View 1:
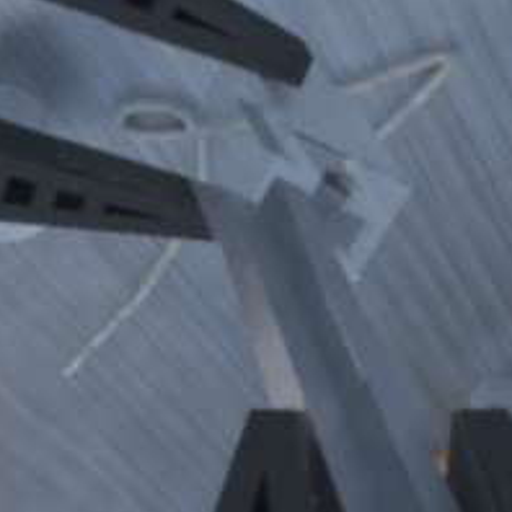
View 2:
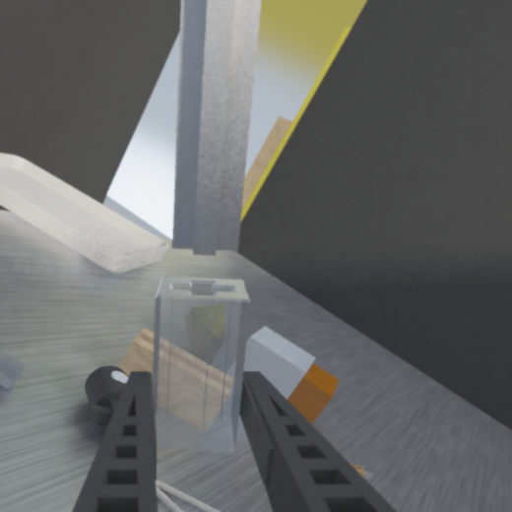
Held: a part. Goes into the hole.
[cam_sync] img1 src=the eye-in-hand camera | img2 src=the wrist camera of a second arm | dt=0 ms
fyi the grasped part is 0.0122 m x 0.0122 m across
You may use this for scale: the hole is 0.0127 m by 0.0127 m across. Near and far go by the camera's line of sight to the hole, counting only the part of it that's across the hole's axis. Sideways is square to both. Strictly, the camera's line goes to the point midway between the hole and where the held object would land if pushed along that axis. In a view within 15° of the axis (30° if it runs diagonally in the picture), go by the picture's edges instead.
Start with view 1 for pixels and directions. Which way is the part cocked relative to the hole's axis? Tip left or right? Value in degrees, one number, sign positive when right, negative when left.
2.2
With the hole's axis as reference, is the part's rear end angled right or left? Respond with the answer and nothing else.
left
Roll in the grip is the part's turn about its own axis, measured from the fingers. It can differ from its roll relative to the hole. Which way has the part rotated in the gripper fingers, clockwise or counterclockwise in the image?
Clockwise
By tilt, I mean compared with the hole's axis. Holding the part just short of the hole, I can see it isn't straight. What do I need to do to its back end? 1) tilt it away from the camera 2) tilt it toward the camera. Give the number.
1
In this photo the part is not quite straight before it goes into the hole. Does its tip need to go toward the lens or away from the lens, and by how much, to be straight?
Toward the lens, 3.4°
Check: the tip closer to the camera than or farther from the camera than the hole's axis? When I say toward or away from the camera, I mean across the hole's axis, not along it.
closer
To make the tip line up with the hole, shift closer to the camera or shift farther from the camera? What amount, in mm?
farther, 9.4 mm
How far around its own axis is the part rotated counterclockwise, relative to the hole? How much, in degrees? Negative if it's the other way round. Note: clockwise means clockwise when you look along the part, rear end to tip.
-0.6
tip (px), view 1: (264, 224)
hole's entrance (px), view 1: (319, 221)
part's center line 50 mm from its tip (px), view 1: (358, 462)
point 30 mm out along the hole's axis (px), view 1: (388, 340)
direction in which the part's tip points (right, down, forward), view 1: [-0.13, -0.50, 0.86]
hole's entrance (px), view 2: (202, 287)
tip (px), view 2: (204, 247)
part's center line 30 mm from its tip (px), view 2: (216, 66)
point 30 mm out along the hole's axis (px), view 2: (212, 136)
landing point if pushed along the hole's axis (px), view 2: (201, 300)
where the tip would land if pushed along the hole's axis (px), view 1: (246, 188)
